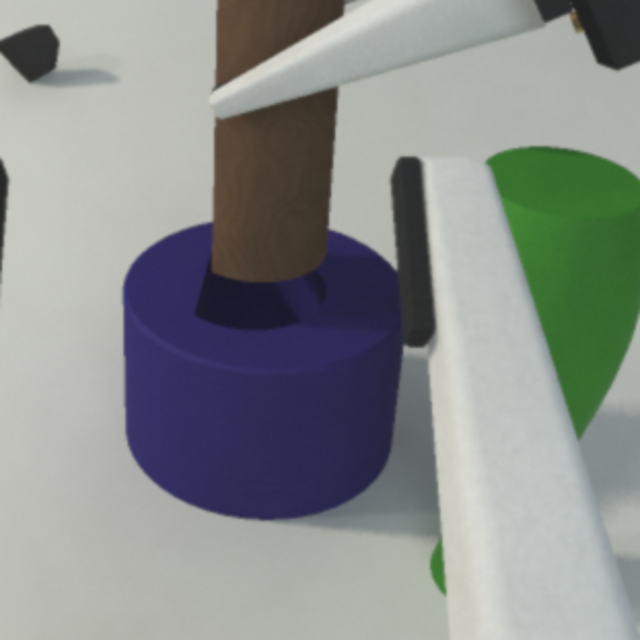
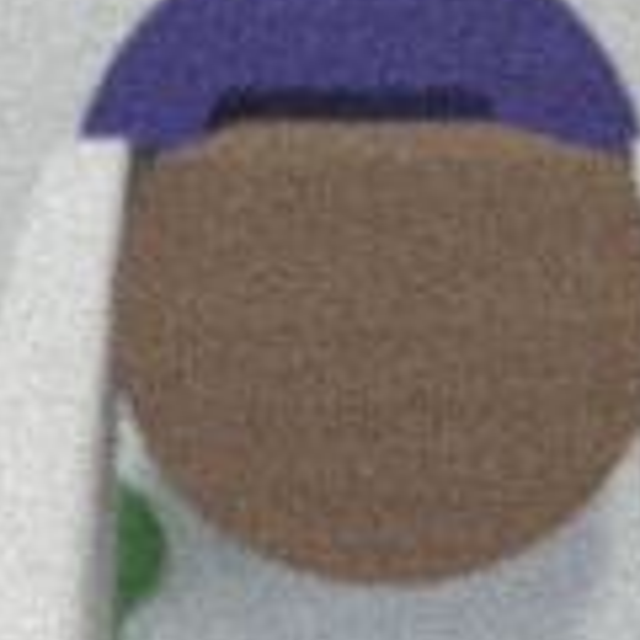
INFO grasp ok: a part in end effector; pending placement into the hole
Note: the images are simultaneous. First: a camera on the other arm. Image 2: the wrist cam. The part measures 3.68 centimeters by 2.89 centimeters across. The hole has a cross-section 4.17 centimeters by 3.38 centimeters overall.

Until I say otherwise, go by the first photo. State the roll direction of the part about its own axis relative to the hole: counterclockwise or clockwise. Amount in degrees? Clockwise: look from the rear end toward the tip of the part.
0.0 degrees
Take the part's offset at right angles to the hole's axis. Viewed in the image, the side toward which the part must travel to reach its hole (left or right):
Left
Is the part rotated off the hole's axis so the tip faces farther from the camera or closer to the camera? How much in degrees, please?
Closer, 0.3 degrees
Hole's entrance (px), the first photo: (249, 286)
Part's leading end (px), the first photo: (258, 245)
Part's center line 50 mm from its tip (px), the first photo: (265, 71)
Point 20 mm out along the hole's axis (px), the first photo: (252, 222)
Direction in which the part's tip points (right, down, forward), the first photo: [-0.01, 0.89, 0.46]
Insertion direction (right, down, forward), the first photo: [-0.01, 0.89, 0.46]
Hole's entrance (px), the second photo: (351, 187)
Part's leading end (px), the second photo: (365, 209)
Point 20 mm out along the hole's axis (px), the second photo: (352, 202)
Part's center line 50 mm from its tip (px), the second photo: (378, 265)
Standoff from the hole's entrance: 12.1 mm
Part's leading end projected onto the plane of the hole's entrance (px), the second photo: (363, 200)
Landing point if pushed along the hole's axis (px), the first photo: (256, 283)
